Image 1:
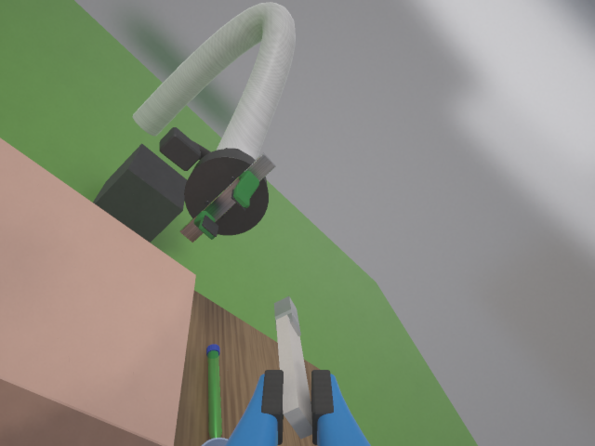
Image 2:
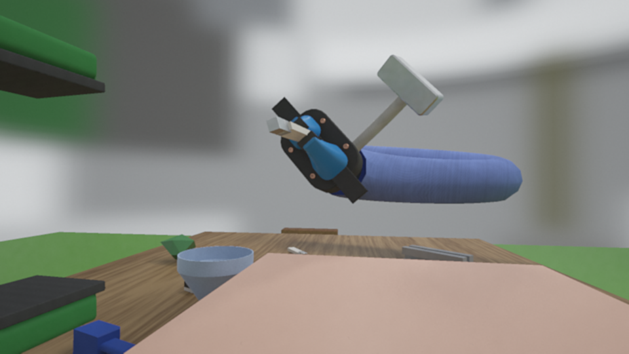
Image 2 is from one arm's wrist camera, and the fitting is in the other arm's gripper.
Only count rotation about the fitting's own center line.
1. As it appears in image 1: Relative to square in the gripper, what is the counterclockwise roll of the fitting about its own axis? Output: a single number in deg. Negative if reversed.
26

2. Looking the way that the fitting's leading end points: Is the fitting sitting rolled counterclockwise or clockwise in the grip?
counterclockwise

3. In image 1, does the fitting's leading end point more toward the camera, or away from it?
away
